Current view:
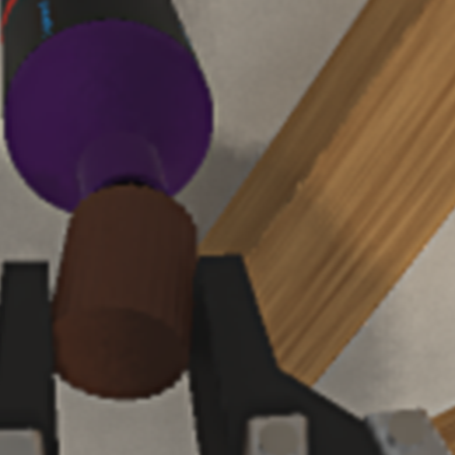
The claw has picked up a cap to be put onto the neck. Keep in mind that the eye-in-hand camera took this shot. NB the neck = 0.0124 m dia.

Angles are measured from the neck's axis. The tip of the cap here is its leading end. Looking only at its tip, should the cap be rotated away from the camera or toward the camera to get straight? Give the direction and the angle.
Away from the camera, 7.8°
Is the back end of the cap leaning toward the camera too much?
No
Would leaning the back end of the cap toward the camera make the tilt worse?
No
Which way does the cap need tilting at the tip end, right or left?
Left
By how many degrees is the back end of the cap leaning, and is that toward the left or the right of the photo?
13.7°, toward the left.
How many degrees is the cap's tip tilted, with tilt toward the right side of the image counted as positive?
13.7°
